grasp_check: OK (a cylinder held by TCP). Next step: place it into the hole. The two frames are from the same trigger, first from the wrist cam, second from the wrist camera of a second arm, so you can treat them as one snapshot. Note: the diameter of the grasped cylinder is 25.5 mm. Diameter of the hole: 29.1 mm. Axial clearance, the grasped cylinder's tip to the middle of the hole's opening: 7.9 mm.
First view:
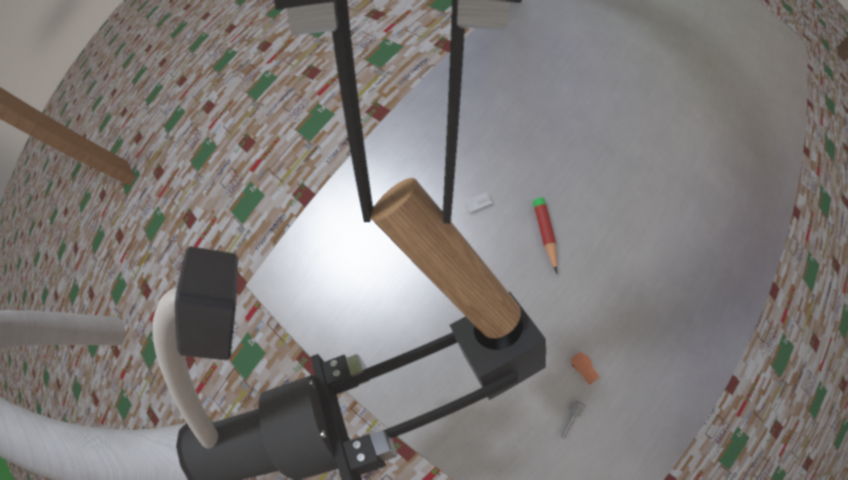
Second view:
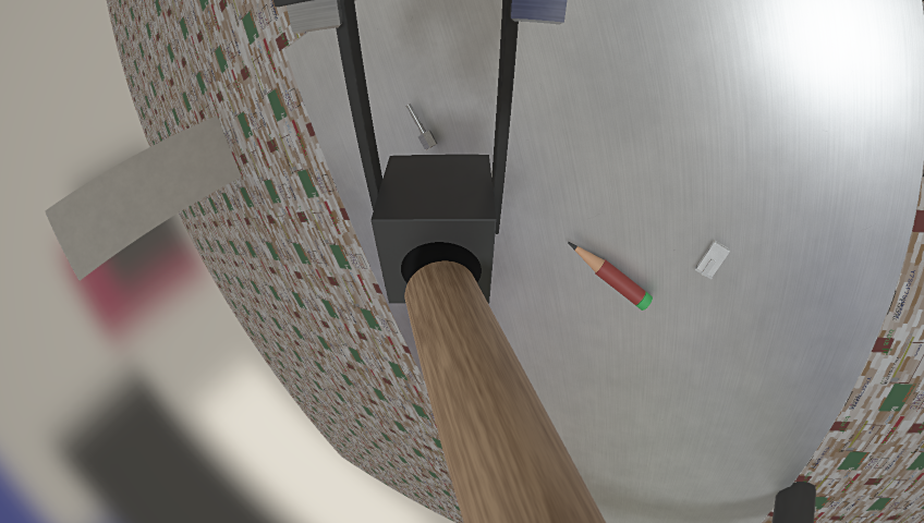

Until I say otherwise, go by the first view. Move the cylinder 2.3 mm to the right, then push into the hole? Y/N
No. That move goes the wrong way. Swing the cylinder's tail end 19° to the right and 9° toward the viewer, pivoting on its tip. Shift the cylinder 2.3 mm to the left. Then slide it straight in.
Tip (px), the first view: (500, 318)
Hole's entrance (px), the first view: (498, 327)
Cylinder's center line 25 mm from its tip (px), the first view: (477, 293)
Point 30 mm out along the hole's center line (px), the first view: (491, 299)
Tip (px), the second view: (441, 293)
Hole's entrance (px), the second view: (441, 271)
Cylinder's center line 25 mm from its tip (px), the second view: (458, 338)
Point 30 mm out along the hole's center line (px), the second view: (437, 342)
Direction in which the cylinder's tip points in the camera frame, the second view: [-0.25, -0.47, 0.84]
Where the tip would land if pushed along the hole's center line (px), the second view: (441, 276)
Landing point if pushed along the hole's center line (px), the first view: (501, 325)
